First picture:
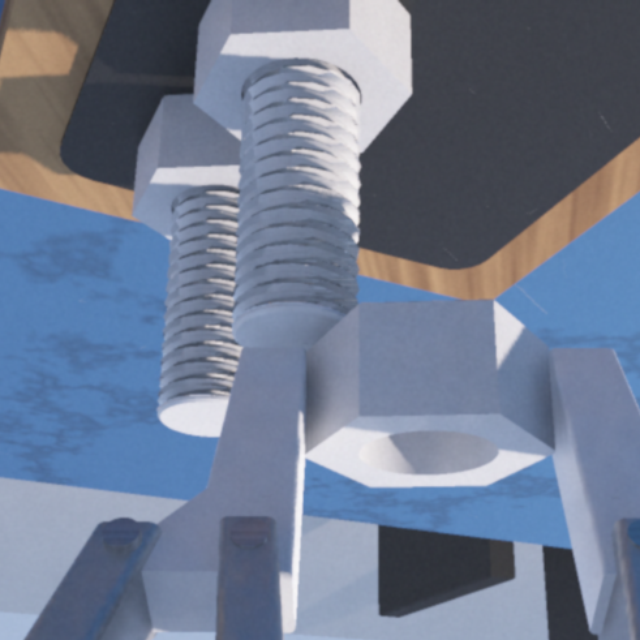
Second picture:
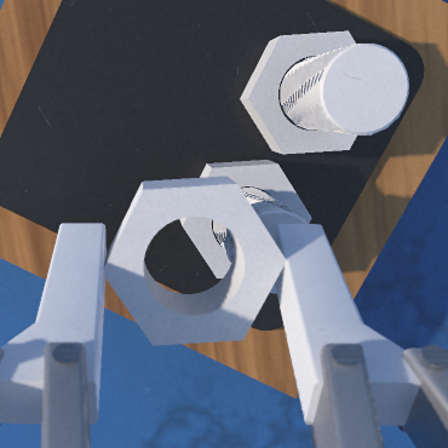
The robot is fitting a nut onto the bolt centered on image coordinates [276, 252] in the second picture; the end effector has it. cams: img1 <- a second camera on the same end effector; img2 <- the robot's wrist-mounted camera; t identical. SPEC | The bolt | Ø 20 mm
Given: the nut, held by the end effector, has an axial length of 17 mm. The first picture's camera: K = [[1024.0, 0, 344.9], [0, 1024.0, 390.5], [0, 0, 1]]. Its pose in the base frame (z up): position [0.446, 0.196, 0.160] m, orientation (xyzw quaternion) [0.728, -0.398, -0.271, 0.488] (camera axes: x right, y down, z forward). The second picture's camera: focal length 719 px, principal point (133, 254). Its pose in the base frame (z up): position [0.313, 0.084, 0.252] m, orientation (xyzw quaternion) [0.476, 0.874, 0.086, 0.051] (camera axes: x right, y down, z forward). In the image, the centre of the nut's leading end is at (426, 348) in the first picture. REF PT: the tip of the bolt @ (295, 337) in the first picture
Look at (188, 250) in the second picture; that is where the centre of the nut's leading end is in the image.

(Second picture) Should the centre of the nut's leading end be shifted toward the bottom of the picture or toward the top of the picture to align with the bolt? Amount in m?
down, 0.0008 m
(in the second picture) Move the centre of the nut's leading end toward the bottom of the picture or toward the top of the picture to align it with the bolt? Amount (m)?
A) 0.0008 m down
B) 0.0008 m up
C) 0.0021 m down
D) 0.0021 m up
A
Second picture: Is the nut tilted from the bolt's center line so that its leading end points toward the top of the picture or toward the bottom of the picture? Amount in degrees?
0°
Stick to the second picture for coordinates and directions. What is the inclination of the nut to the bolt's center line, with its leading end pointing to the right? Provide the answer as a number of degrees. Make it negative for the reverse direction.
0
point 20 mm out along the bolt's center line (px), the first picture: (291, 463)
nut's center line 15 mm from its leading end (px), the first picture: (428, 441)
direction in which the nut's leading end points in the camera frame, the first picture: [0.01, -0.93, 0.38]
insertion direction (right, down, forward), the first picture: [0.01, -0.93, 0.38]
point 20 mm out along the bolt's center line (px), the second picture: (295, 272)
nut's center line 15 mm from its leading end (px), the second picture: (193, 264)
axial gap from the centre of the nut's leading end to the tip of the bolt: 0.0013 m
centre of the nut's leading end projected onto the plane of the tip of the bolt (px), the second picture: (187, 249)
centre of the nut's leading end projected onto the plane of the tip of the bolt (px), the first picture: (425, 340)
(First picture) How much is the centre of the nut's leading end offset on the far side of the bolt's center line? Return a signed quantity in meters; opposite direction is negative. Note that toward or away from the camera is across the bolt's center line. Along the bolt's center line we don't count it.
0.0009
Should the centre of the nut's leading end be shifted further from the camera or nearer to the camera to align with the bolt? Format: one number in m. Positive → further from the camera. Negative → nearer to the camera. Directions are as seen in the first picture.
-0.0009
